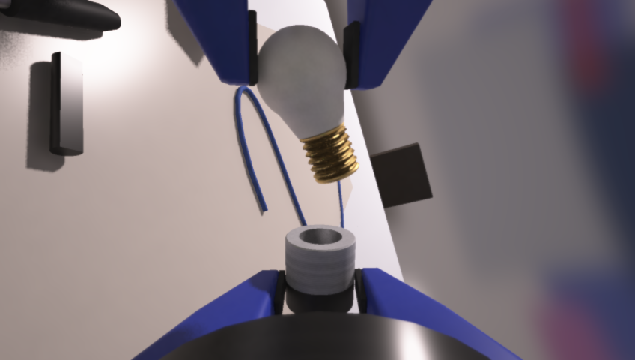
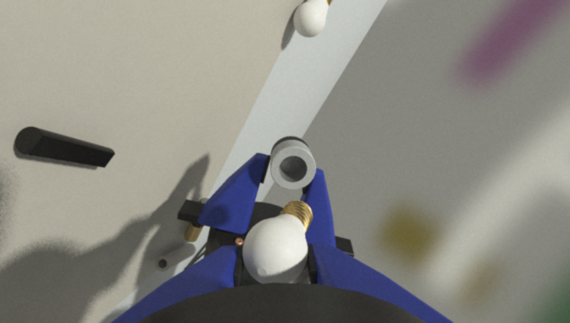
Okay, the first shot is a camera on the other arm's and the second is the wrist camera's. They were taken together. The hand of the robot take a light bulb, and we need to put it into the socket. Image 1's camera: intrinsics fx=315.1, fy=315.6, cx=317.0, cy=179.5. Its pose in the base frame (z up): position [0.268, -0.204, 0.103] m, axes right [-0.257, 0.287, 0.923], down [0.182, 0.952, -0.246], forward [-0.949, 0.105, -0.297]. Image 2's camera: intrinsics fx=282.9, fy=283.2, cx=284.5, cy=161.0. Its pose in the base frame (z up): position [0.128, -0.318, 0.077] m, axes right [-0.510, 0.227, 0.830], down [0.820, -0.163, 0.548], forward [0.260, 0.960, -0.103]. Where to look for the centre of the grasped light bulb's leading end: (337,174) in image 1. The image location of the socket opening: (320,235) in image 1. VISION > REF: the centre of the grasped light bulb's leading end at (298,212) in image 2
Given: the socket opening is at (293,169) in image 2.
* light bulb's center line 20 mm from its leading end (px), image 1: (313,108)
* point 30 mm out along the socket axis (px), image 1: (321,148)
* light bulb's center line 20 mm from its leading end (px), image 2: (283,236)
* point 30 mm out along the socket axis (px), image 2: (297,193)
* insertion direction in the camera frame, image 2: [-0.04, -0.32, 0.95]
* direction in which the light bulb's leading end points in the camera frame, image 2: [0.34, -0.32, 0.88]
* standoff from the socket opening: 23.7 mm
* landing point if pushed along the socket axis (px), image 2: (294,191)
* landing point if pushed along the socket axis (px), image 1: (335,250)
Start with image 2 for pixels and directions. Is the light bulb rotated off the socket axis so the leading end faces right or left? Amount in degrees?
22 degrees right
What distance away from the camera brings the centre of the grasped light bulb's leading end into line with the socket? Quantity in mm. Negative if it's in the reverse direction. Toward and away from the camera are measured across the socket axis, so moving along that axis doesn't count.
-12.7
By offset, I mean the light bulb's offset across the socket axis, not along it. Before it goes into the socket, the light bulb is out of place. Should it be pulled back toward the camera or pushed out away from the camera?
Pulled back
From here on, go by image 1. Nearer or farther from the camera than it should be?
nearer
